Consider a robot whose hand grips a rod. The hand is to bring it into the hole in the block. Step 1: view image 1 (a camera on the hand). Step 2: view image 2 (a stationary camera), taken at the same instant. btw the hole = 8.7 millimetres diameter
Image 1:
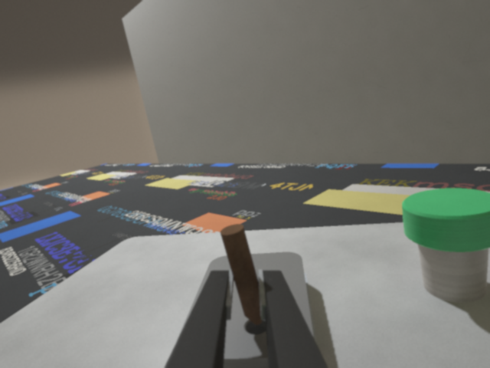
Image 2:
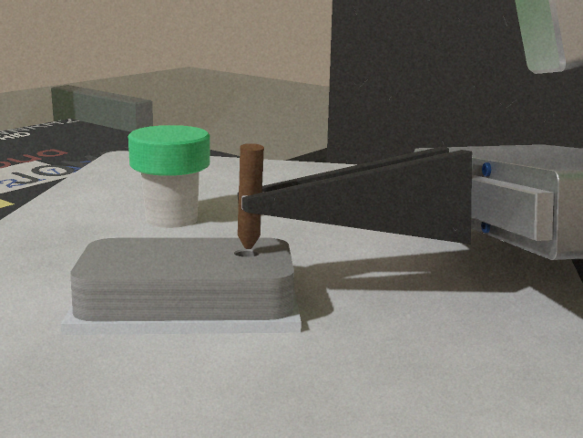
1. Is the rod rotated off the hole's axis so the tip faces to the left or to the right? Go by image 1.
right
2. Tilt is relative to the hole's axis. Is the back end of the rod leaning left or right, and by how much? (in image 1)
Left, 7°
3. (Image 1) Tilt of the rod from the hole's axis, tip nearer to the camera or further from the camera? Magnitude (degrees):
1 degree further
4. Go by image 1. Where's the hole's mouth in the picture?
[256, 325]
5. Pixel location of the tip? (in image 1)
[257, 322]
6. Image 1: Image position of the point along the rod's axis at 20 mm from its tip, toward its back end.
[244, 275]
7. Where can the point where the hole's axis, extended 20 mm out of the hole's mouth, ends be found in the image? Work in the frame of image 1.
[250, 278]
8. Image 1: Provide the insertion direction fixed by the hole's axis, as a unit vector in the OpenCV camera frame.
[0.12, 0.97, 0.23]
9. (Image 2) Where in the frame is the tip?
[248, 247]
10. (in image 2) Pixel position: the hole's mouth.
[247, 253]
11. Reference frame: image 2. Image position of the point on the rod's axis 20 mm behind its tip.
[250, 196]
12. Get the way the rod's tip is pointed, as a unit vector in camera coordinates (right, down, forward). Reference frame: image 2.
[-0.05, 0.93, 0.37]
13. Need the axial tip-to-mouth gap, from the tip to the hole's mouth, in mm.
1.8
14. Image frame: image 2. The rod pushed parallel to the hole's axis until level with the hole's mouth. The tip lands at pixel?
[248, 252]
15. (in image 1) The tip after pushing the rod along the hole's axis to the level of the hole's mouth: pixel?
[258, 326]
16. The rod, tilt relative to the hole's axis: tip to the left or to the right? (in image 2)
left
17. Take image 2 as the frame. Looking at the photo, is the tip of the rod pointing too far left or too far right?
It's pointing too far left.
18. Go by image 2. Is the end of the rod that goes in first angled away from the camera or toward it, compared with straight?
away
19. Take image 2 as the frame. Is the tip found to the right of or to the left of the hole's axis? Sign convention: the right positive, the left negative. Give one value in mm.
0.4
